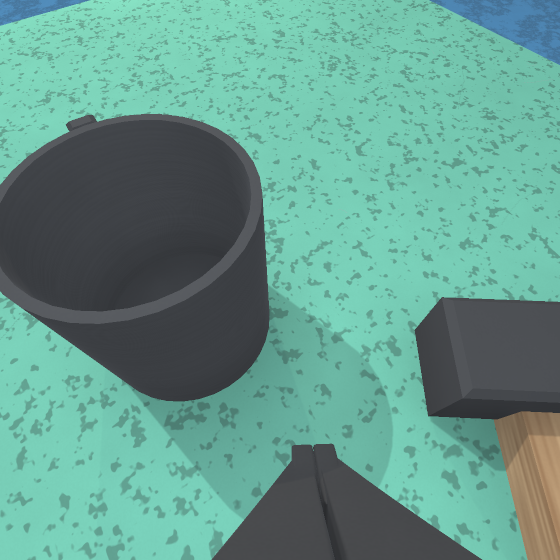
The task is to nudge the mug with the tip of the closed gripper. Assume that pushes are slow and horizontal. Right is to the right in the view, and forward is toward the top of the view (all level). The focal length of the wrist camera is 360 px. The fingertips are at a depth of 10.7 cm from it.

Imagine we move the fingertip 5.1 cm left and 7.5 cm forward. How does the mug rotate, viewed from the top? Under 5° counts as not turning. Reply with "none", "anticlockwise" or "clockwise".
anticlockwise
